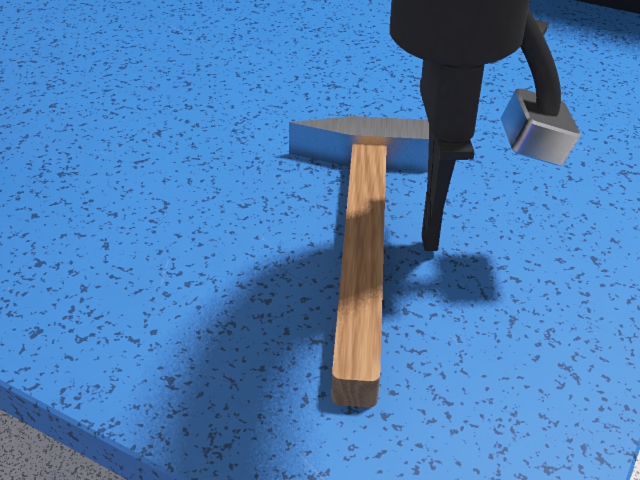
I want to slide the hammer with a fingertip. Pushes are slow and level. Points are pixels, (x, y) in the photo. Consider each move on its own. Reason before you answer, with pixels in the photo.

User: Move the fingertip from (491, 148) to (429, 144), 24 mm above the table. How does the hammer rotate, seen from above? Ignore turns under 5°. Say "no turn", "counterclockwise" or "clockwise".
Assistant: Center of mass: (373, 154)
Looking along the push, its line passes 3 mm right of the center of mass.
That leaves almost no lever to turn it.
Answer: no turn

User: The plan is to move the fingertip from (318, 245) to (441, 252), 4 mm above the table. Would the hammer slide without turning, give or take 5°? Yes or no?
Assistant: Center of mass: (373, 154)
Looking along the push, its line passes 102 mm right of the center of mass.
Pushing on the right turns it counterclockwise.
Answer: No

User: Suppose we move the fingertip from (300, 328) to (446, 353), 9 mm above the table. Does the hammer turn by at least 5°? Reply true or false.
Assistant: Center of mass: (373, 154)
Looking along the push, its line passes 190 mm right of the center of mass.
Pushing on the right turns it counterclockwise.
Answer: true

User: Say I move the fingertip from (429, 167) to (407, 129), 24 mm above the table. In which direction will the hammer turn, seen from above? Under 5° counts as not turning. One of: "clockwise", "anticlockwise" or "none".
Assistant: Center of mass: (373, 154)
Looking along the push, its line passes 31 mm right of the center of mass.
Pushing on the right turns it counterclockwise.
Answer: anticlockwise

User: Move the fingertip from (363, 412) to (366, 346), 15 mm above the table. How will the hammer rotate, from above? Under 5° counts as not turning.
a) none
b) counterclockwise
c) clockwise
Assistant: Center of mass: (373, 154)
Looking along the push, its line passes 2 mm right of the center of mass.
That leaves almost no lever to turn it.
Answer: a
